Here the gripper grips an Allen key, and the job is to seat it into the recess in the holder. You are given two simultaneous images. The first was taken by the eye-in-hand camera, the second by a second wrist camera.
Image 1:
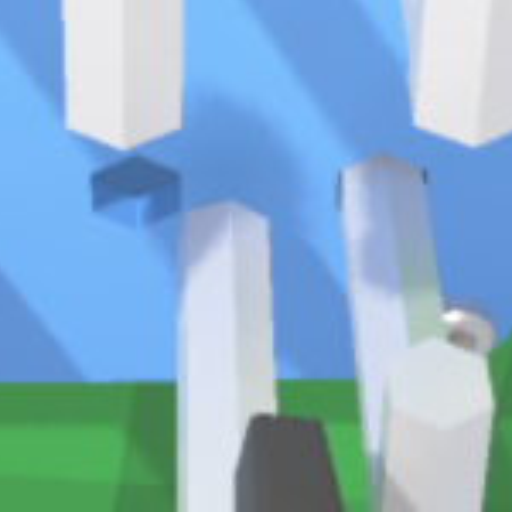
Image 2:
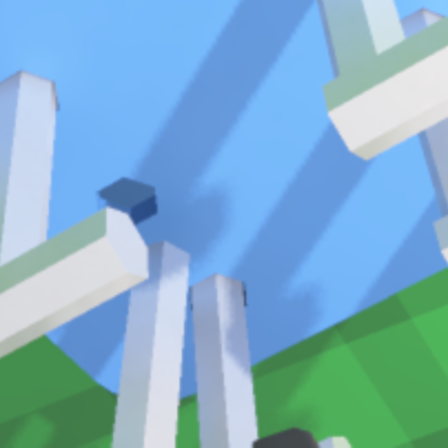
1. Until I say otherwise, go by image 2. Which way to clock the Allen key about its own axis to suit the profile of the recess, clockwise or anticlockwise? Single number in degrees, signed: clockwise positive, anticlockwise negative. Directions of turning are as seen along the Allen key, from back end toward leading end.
-9.7

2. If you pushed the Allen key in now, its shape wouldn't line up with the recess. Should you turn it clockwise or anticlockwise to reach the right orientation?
Turn it anticlockwise.

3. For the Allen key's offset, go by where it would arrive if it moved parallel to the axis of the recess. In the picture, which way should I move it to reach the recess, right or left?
left

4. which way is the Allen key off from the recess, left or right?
right

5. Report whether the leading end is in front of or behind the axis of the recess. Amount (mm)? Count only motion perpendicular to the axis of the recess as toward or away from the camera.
Behind, 5 mm

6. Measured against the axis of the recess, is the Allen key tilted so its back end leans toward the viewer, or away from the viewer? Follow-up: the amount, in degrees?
Away, 3.9°

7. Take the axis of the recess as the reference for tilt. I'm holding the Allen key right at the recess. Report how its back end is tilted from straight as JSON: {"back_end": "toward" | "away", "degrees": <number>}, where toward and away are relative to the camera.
{"back_end": "away", "degrees": 3.9}

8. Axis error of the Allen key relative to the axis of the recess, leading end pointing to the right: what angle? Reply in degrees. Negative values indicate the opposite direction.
+5.7

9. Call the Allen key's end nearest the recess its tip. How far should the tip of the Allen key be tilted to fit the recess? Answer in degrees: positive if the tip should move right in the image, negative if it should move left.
-5.7°

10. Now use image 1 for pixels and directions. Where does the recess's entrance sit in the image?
(136, 192)

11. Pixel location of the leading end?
(222, 225)

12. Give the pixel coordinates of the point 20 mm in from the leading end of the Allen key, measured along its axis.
(228, 488)

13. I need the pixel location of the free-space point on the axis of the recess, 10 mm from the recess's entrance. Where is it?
(134, 299)

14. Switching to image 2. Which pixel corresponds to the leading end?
(162, 258)

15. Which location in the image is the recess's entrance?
(127, 202)

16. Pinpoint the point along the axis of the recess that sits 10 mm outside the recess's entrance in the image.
(127, 271)

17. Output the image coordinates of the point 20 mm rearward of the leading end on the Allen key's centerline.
(145, 422)

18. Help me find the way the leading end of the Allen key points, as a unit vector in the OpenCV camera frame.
[0.06, -0.56, 0.83]

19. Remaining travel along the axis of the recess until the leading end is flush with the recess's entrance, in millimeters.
4 mm

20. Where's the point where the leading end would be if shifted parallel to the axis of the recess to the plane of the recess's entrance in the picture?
(161, 235)

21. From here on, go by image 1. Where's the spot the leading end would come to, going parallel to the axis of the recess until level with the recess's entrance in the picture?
(221, 189)
